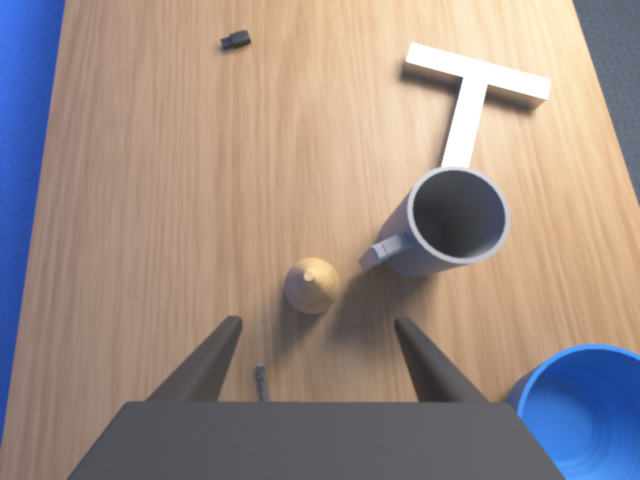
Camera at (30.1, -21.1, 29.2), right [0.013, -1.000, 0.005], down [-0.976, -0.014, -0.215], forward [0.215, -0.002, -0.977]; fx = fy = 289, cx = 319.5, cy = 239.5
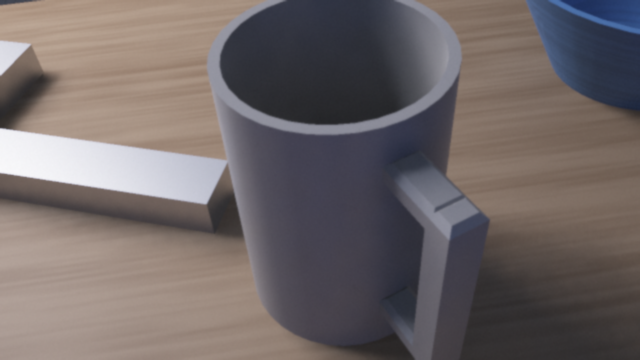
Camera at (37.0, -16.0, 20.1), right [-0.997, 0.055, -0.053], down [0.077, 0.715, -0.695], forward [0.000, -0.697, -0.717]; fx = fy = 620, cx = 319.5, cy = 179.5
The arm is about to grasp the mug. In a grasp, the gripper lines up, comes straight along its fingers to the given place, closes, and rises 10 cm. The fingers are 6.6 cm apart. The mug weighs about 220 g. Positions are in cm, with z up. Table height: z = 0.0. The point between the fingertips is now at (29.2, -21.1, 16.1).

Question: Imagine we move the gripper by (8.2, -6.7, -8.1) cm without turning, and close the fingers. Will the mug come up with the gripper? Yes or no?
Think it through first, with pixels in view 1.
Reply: Open fingertips: (363, 206) and (449, 207)
Their height above the table: 8.0 cm
Way in: clear.
The fingers overlap it by 2.7 cm from their tips.
Width at the pads: 0.6 cm
Once gripped, the pads press on it about 10° from head-on.
Weight: about 220 g
Center of mass: (422, 235)
The pads can hold that.
Answer: Yes

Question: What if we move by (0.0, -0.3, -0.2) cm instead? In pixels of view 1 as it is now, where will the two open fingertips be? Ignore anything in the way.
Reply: (249, 322) and (399, 323)

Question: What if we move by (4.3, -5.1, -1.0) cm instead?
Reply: (356, 234) and (488, 235)

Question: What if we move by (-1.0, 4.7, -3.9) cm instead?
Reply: (174, 336) and (293, 336)

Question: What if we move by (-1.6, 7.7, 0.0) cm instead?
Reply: (56, 360) and (213, 360)

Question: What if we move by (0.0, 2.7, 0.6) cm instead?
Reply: (172, 323) and (332, 323)

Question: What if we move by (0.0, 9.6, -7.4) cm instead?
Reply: (129, 314) and (226, 314)

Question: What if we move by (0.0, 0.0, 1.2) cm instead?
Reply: (234, 324) and (401, 325)
